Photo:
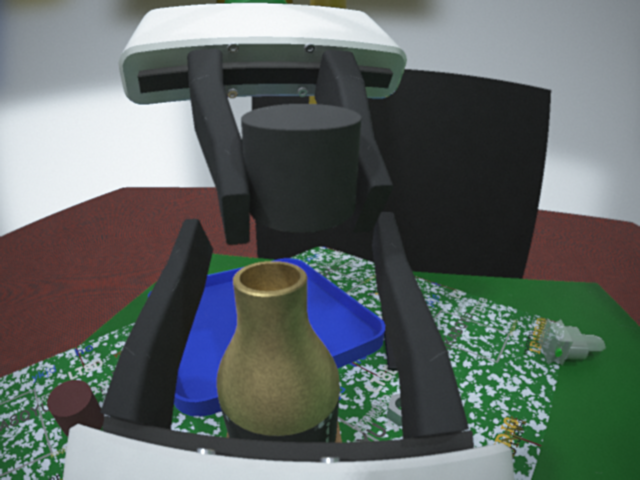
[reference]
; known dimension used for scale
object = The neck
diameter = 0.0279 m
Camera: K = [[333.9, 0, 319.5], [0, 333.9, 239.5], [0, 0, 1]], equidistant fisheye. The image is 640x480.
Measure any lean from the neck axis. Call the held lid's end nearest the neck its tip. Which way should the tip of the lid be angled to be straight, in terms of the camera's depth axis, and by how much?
Toward the camera, 13°
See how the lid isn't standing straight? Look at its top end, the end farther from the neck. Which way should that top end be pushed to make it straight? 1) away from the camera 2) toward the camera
1
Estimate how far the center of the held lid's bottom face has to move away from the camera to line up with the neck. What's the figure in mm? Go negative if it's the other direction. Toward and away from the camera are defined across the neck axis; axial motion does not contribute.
12.4
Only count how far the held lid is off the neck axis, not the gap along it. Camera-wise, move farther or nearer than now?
Farther
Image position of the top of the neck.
(269, 276)
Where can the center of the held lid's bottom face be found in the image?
(301, 204)
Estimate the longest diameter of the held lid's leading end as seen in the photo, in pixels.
106 px
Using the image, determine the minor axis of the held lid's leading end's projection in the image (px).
50 px
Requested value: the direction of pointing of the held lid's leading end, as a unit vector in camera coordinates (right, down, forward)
[-0.02, 0.83, 0.56]
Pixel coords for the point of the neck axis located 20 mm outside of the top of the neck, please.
(267, 224)
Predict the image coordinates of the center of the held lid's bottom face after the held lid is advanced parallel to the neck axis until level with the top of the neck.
(302, 291)
